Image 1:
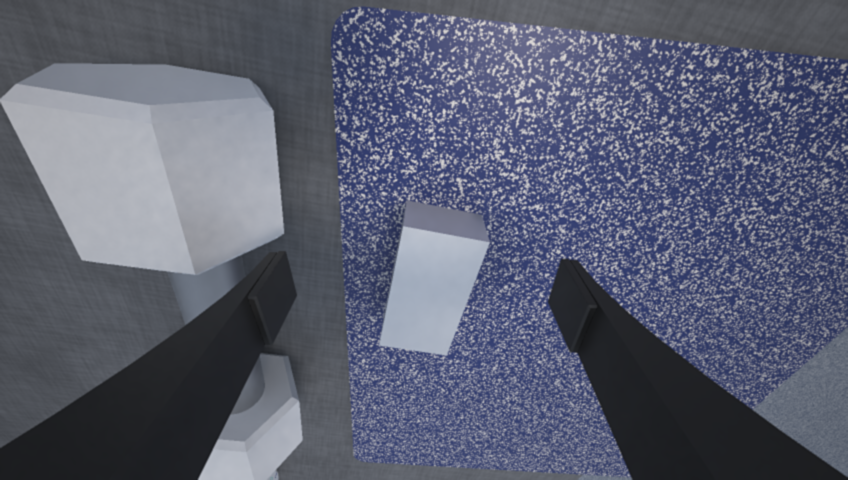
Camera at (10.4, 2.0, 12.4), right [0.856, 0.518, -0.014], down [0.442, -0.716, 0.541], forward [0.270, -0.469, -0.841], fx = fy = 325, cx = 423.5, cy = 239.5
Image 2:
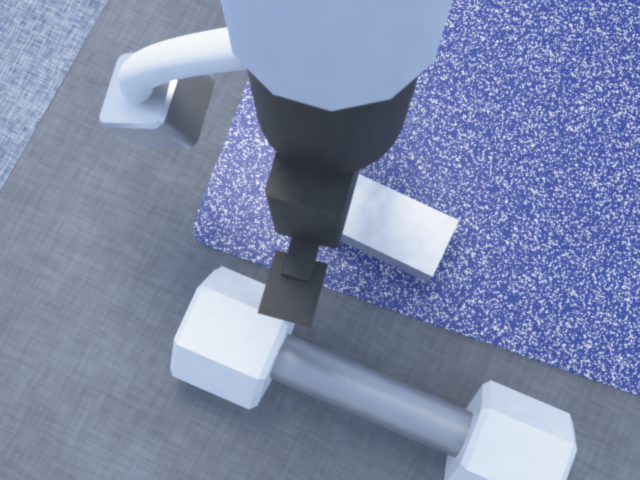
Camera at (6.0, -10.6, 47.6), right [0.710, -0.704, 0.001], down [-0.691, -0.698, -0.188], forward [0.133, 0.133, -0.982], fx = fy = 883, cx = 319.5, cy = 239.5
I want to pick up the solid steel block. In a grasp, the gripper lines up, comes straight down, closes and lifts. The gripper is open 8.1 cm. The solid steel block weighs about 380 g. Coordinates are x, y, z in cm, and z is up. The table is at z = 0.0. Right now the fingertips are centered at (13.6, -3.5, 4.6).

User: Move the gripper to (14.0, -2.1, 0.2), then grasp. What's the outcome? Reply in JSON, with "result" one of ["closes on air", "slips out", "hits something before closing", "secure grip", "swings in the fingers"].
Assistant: {"result": "slips out"}

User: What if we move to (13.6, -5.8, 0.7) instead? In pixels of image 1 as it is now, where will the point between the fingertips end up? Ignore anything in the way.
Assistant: (397, 255)

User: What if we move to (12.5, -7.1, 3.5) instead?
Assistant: (351, 308)

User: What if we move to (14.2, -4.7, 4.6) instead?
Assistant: (419, 308)
